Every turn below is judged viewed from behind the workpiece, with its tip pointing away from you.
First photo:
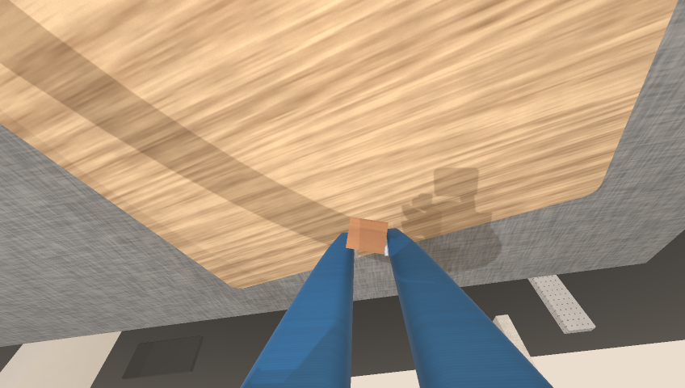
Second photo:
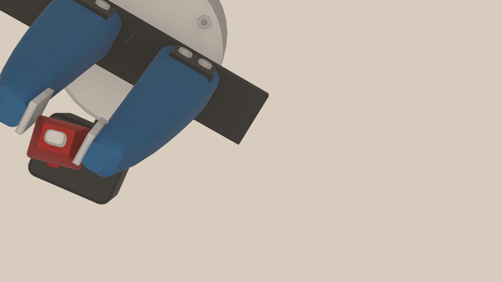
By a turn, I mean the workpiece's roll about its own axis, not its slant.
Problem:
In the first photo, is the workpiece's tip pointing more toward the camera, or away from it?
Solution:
away
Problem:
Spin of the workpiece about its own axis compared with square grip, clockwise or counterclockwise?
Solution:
clockwise
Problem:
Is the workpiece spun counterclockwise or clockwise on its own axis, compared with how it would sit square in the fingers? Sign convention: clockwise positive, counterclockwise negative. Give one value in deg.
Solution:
14
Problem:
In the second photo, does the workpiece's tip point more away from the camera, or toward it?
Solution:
toward
